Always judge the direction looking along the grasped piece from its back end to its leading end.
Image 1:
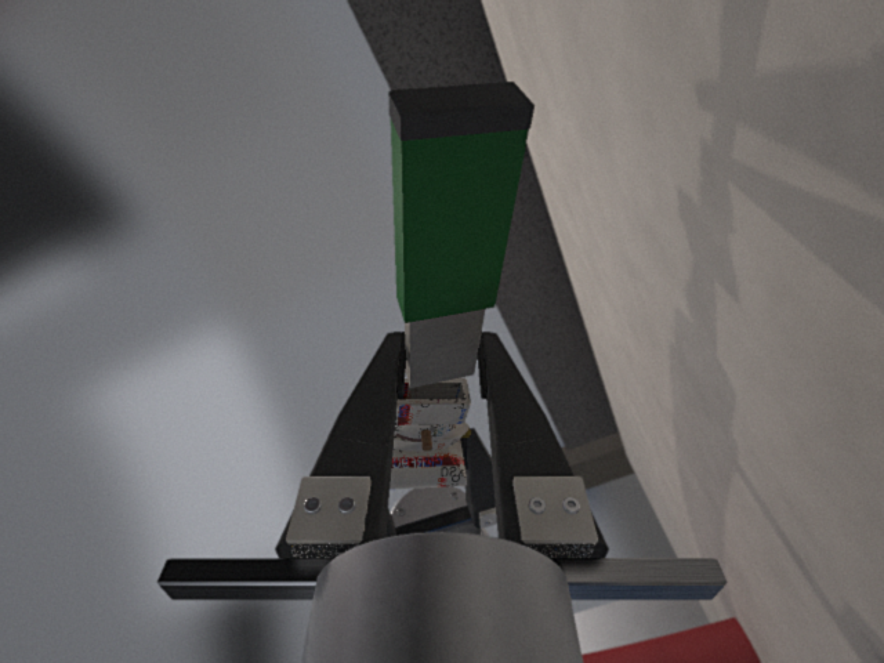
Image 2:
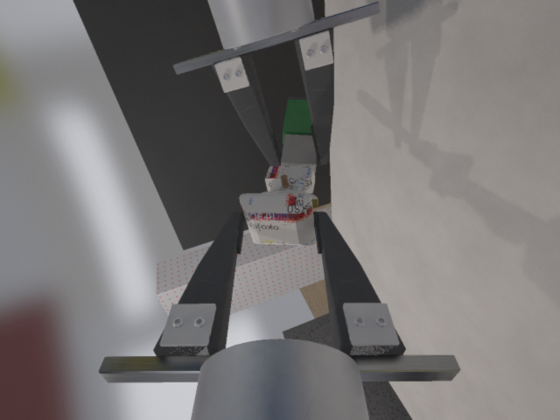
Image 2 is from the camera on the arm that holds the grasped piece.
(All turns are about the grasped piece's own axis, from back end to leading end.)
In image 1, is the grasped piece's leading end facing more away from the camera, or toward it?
toward

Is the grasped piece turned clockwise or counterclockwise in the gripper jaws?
counterclockwise

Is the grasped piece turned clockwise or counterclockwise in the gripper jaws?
counterclockwise
